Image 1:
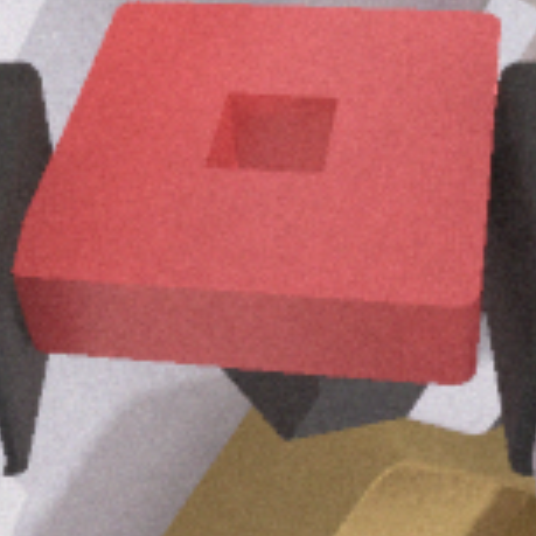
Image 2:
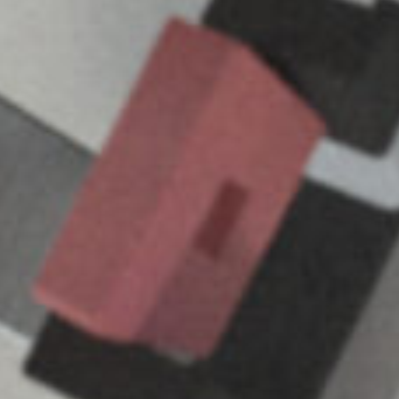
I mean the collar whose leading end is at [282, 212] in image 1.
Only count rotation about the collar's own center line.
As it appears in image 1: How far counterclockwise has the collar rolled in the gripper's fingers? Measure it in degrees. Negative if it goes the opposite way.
-9.2
